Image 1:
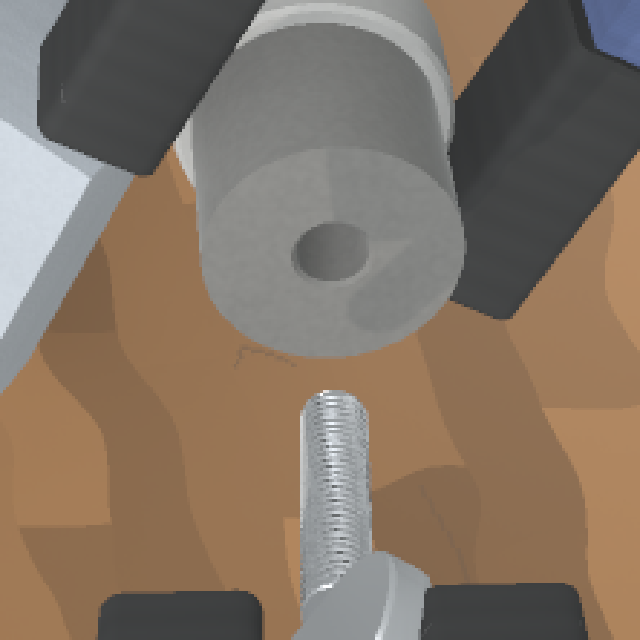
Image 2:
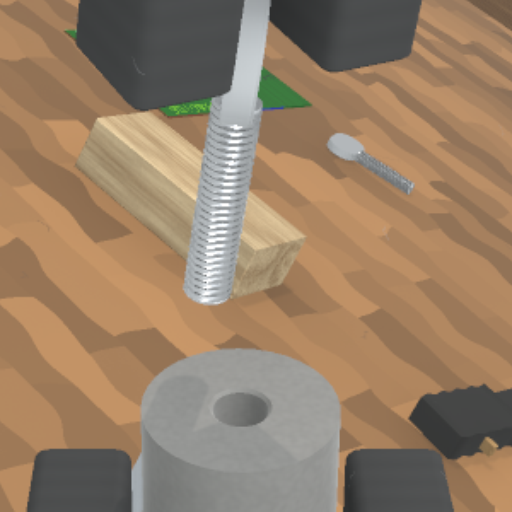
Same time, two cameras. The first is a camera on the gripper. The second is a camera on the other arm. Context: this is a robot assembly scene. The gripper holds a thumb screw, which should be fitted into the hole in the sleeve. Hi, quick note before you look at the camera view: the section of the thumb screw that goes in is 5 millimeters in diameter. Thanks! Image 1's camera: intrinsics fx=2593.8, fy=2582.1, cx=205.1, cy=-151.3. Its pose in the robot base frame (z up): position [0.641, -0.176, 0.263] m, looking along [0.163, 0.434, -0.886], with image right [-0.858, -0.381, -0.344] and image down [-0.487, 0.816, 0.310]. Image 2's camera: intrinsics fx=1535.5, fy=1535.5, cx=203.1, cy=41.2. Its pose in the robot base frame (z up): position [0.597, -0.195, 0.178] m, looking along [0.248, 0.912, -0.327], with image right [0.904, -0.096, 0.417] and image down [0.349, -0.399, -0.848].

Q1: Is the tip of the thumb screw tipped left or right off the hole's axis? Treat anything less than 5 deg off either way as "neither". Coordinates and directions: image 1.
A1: neither

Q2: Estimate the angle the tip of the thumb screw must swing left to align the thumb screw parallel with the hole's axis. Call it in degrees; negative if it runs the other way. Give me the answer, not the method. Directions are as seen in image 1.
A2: 4

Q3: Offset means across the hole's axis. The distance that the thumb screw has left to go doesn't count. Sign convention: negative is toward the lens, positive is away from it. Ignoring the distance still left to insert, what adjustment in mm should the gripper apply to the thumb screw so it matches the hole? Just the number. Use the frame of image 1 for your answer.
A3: -7.9

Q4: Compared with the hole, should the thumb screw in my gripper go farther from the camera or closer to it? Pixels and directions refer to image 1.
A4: It should go closer to the camera.

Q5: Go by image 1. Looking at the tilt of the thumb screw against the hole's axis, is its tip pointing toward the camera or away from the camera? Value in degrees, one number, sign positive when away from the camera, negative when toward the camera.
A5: 8

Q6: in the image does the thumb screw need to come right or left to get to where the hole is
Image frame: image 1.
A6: right

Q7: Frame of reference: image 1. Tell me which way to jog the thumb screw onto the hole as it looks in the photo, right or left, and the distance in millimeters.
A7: Right, 1.6 millimeters
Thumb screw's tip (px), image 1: (333, 417)
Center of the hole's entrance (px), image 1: (333, 255)
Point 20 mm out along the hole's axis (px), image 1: (359, 439)
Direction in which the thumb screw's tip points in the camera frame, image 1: [0.03, -0.37, 0.93]
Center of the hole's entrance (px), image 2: (240, 406)
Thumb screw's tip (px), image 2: (207, 290)
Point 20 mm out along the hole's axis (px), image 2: (242, 230)
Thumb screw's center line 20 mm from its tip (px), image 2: (234, 120)
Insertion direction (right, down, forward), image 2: [0.00, 0.92, 0.40]
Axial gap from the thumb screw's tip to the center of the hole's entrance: 8.6 mm
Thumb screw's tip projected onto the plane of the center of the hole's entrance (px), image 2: (206, 362)
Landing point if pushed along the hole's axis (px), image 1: (323, 340)

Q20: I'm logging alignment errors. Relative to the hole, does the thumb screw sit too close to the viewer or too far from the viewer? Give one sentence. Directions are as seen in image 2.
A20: It sits too far from the viewer.

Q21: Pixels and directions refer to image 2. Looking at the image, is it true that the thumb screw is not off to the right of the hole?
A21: Yes

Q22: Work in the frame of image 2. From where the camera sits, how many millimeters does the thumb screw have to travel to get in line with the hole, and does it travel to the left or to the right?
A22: 3.4 mm, to the right
